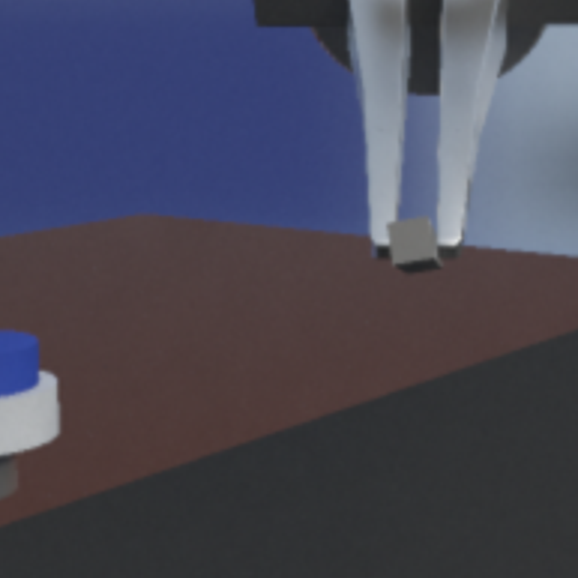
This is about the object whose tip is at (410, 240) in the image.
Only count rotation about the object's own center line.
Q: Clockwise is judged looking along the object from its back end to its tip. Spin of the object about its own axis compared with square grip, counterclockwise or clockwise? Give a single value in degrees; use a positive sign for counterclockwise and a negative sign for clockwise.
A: -10
